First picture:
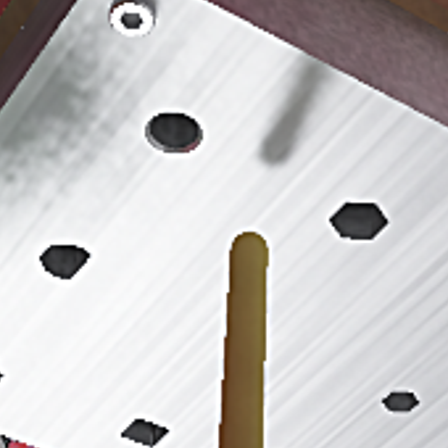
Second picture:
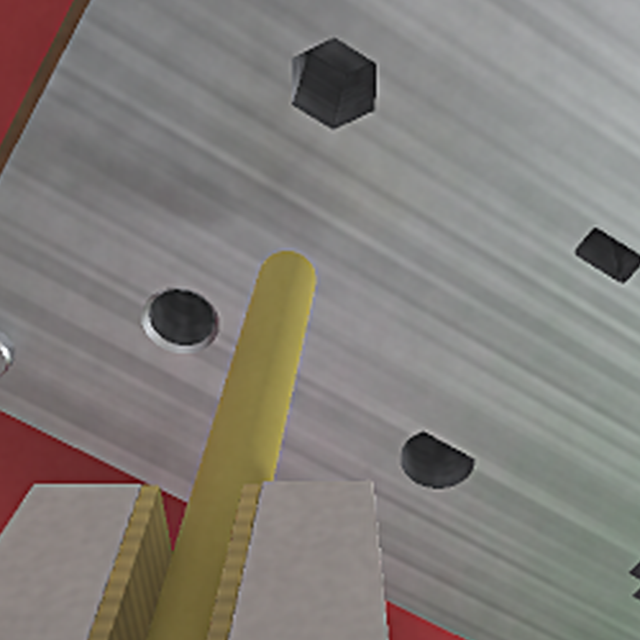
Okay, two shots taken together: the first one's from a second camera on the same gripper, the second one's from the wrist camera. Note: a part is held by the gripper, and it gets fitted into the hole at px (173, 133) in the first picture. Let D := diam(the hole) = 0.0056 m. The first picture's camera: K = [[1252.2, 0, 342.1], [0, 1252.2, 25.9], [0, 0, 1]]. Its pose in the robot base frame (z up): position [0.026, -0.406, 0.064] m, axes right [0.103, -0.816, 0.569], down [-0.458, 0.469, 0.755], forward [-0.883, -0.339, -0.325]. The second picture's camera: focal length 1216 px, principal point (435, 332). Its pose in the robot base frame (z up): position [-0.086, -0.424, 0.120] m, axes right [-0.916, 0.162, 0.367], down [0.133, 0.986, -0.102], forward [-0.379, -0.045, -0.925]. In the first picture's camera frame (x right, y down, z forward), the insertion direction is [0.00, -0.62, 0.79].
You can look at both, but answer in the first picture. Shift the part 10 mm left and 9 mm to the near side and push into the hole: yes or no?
Yes. It's already straight, so go ahead.

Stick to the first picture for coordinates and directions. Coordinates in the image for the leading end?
(249, 236)

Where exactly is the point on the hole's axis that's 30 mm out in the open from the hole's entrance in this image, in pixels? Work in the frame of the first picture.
(140, 352)

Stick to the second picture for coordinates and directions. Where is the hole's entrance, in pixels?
(180, 321)

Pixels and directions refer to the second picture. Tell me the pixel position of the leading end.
(290, 266)

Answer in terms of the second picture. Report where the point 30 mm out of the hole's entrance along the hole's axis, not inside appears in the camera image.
(89, 563)

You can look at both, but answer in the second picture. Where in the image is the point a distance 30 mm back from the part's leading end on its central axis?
(226, 511)

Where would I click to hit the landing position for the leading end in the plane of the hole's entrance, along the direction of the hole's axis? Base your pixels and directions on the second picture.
(298, 232)

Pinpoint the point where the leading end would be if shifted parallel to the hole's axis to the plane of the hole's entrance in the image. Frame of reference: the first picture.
(252, 200)

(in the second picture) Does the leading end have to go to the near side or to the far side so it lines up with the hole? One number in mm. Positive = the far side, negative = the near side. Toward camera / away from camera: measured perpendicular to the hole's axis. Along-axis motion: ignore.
12

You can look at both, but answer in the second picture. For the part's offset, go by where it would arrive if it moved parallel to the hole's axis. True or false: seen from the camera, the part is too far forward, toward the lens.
True
